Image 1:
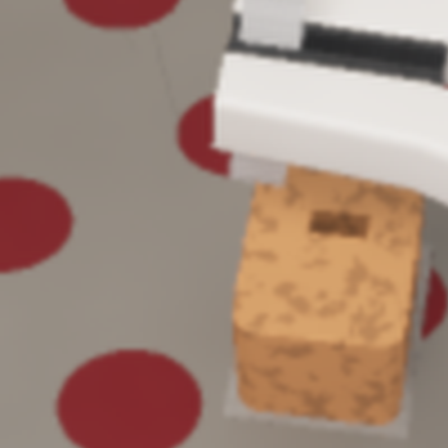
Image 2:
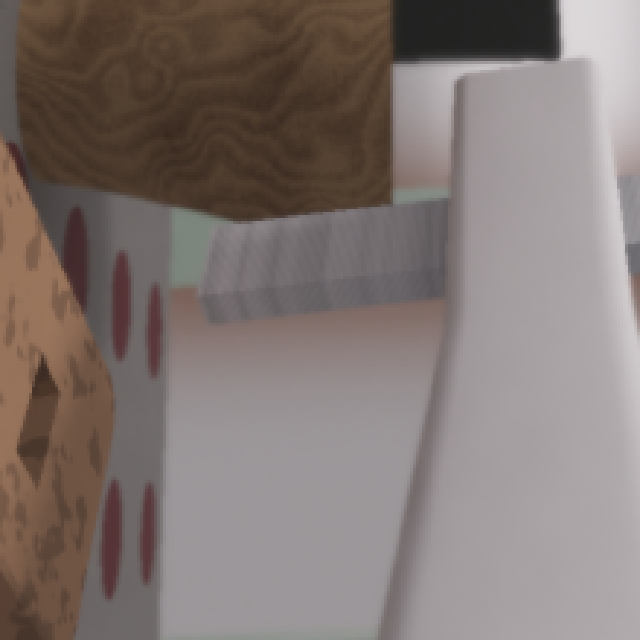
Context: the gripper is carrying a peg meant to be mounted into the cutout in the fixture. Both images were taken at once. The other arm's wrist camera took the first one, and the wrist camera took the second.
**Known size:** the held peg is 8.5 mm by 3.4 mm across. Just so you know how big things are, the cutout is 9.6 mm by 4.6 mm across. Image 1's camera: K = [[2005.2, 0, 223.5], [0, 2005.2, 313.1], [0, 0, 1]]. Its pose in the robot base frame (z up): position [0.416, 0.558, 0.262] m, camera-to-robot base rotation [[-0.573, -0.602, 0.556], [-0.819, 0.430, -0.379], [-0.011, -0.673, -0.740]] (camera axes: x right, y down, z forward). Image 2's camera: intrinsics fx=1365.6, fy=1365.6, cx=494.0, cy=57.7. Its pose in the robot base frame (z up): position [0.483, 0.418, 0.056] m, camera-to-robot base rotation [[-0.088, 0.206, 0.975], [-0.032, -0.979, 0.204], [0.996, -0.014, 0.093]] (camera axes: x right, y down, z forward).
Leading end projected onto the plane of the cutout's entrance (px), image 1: (260,217)
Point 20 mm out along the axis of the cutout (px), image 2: (295,375)
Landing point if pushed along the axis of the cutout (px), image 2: (67,300)
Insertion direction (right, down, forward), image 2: [-0.98, 0.17, 0.02]
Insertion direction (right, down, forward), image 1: [0.04, 0.52, 0.85]
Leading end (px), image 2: (210,274)
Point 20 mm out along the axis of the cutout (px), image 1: (340,151)
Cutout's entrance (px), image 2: (39,420)
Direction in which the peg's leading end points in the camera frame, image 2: [-0.99, 0.13, 0.08]
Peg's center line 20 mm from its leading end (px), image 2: (444,246)
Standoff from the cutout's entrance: 12 mm
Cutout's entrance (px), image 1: (339,224)

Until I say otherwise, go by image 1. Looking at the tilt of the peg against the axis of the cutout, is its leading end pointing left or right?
Left
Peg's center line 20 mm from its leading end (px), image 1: (265,97)

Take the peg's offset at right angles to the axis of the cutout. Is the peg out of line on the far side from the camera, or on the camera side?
On the far side from the camera, 2 mm.

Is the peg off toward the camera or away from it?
away

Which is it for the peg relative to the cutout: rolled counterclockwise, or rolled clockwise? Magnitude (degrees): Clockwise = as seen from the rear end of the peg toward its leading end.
0°

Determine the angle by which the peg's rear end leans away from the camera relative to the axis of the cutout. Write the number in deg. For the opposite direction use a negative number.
-1

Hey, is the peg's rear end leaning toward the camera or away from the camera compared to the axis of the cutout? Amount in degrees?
1° toward
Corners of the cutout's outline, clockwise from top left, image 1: (312,209), (370,215), (367,239), (308,232)
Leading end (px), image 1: (258,173)
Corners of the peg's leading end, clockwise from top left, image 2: (213,226), (223,255), (207,325), (196,296)

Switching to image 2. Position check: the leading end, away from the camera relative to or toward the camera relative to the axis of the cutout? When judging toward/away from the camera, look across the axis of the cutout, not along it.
Away

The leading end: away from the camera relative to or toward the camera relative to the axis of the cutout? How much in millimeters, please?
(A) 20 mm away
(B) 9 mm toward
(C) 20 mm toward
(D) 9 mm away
D

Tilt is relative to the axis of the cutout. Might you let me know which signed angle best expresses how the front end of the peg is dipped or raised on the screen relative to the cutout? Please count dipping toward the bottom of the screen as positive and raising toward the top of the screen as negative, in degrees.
-3°
